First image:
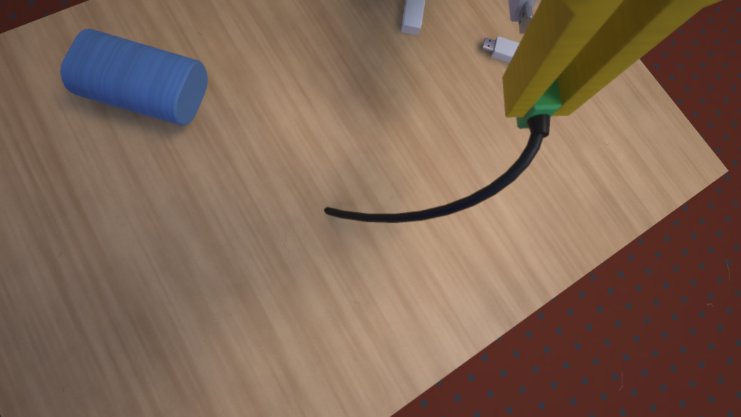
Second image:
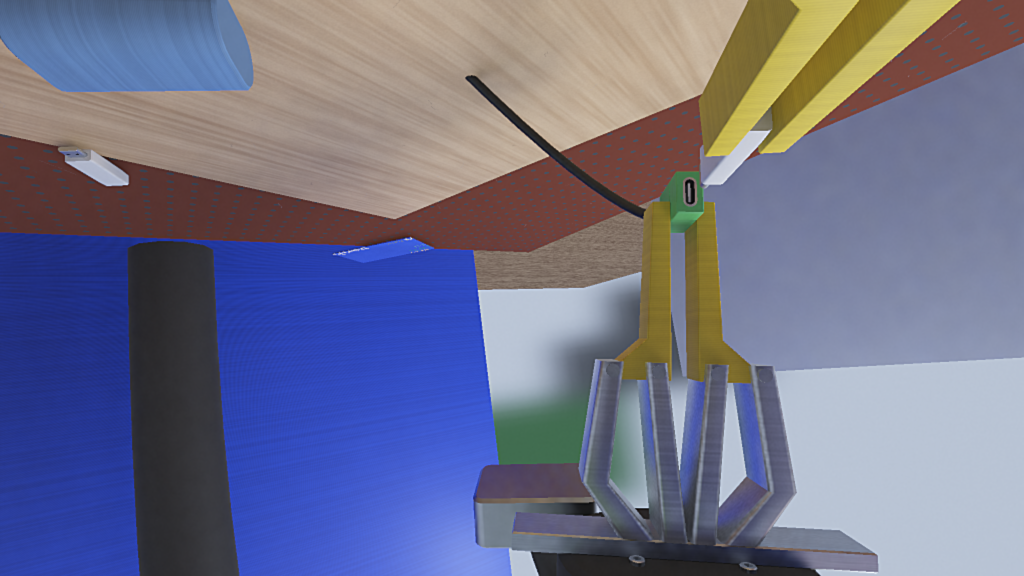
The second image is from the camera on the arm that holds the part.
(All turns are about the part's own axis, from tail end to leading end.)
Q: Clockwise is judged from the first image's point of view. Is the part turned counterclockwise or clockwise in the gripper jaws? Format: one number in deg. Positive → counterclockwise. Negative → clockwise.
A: 3
